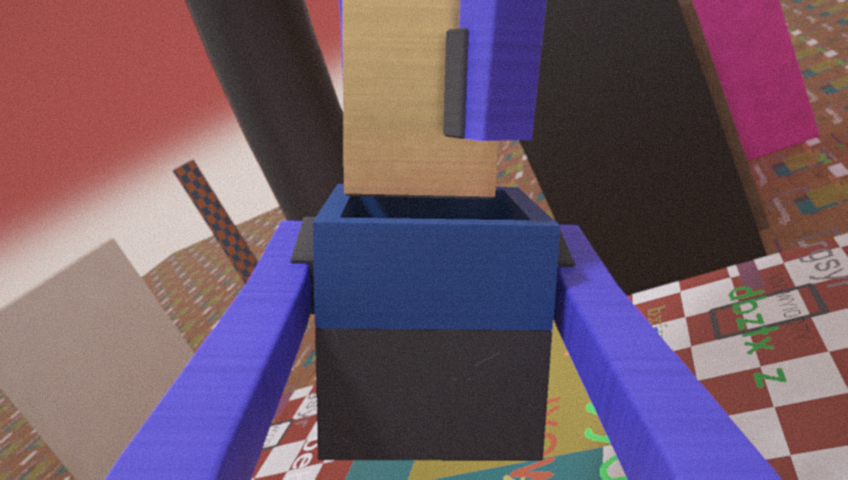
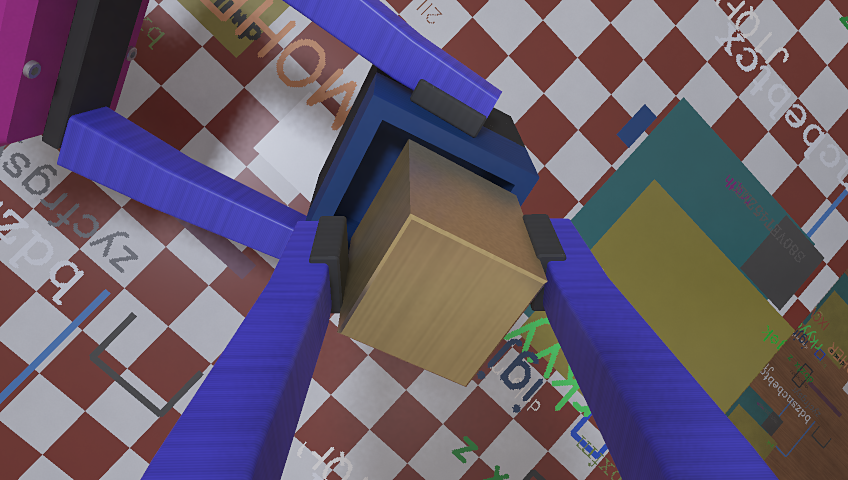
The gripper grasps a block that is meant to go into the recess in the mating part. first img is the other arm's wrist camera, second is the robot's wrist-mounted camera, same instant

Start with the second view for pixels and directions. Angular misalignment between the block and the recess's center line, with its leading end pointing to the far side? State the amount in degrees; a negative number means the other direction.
0
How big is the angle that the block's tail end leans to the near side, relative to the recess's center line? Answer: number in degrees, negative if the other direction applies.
0
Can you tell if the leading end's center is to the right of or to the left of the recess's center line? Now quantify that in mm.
right, 4 mm
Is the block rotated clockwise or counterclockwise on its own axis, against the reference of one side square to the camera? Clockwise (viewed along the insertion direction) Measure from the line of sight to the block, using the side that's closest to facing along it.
clockwise
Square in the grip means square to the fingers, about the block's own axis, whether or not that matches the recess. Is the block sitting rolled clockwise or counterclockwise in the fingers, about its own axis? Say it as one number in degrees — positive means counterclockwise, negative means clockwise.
-29
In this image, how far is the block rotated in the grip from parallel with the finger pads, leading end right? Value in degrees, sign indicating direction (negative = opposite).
0
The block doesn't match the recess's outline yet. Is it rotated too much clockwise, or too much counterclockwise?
It's rotated too much clockwise.
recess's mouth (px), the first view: (432, 201)
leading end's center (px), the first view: (420, 186)
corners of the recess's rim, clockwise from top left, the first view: (354, 187), (503, 189), (531, 220), (339, 217)
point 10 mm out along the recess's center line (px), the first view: (433, 159)
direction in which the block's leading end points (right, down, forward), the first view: [-0.02, 0.97, 0.24]
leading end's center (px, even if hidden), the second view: (432, 215)
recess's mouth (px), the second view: (415, 213)
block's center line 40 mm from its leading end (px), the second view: (439, 300)
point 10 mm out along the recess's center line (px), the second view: (416, 231)
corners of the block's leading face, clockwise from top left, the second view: (409, 141), (512, 195), (452, 282), (354, 236)
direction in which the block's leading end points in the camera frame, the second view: [-0.03, -0.48, 0.88]
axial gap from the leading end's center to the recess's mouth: 3 mm
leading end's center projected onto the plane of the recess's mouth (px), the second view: (432, 210)
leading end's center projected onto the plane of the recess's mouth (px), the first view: (419, 198)
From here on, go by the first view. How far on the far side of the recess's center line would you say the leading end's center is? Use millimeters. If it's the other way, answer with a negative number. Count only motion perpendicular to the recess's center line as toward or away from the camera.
3
